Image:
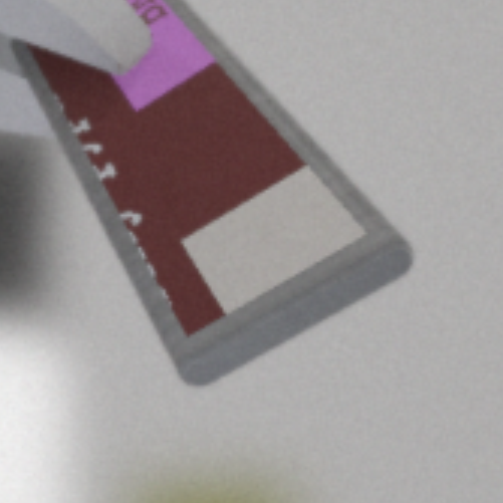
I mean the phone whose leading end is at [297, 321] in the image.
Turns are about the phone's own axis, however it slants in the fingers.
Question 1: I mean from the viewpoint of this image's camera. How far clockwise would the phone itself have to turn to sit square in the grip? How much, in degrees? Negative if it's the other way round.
+16
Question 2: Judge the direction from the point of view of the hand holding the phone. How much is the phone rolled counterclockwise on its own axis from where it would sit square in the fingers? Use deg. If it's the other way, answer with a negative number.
-16
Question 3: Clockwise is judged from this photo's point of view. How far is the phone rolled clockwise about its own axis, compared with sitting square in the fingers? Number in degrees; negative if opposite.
-16
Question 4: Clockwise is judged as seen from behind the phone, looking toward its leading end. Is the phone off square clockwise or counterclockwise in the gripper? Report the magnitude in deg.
16 degrees clockwise
